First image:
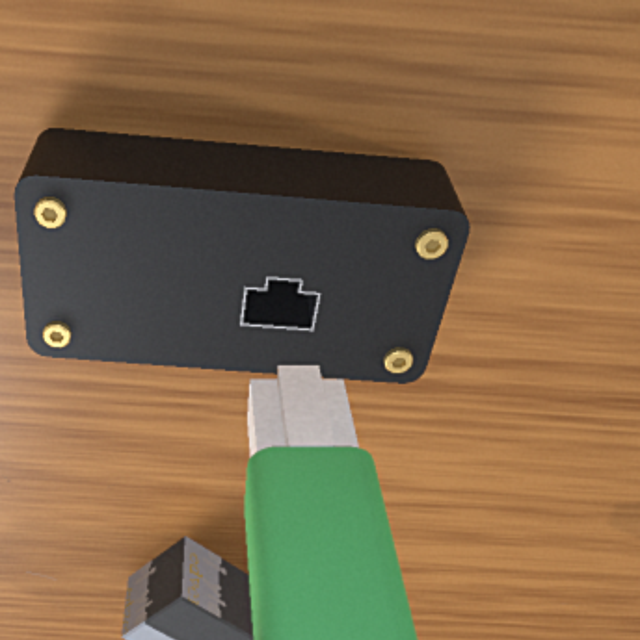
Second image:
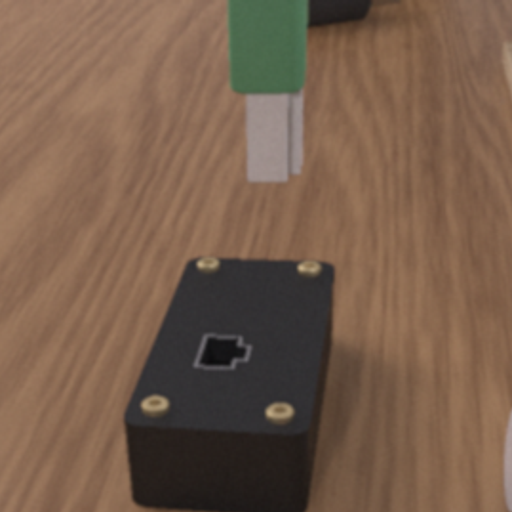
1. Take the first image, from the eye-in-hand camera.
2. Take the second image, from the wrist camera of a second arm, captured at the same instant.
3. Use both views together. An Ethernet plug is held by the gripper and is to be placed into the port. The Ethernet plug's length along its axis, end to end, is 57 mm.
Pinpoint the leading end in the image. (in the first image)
(294, 398)
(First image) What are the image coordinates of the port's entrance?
(279, 309)
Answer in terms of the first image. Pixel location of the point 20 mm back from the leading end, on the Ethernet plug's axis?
(312, 515)
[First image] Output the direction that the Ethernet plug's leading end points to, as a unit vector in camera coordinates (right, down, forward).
[-0.02, -0.67, 0.74]
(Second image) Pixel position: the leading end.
(269, 169)
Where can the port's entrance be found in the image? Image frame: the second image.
(218, 351)
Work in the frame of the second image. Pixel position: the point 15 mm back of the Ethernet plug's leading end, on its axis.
(268, 80)
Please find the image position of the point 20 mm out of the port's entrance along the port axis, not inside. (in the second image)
(215, 255)
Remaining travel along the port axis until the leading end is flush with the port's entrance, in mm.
35.9 mm
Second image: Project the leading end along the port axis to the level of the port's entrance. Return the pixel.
(269, 351)
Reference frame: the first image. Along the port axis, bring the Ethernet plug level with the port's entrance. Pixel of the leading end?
(281, 256)
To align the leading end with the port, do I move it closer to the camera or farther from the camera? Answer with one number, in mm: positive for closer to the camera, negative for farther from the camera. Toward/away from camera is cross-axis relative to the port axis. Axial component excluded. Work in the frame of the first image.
-9.8
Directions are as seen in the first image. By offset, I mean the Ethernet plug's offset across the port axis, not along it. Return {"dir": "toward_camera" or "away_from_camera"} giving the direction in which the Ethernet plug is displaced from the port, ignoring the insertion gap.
{"dir": "toward_camera"}
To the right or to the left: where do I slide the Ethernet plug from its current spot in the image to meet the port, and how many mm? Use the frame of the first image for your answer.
To the left, 1.0 mm
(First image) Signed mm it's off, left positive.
-1.0 mm
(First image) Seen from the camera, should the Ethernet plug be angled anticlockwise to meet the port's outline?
No
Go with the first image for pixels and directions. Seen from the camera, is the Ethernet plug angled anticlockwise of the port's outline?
Yes
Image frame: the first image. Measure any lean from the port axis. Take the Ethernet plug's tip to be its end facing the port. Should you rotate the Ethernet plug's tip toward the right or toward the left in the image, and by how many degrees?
Toward the right, 2°
